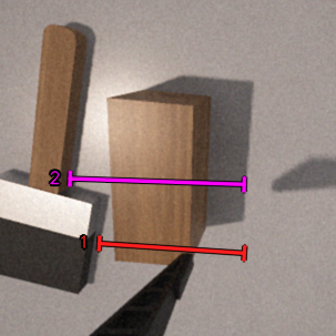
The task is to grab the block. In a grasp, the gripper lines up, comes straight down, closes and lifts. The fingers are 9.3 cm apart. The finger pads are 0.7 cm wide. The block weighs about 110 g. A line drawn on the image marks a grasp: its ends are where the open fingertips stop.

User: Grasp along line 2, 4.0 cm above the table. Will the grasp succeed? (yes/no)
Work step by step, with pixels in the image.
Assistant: Open fingertips: (70, 178) and (244, 184)
Way in: clear.
The fingers overlap it by 0.9 cm from their tips.
Width at the pads: 4.1 cm
Once gripped, the pads press on it head-on.
Weight: about 110 g
Center of mass: (165, 174), 0.1 cm horizontally from the middle of where it's gripped
The pads can hold that.
Answer: yes
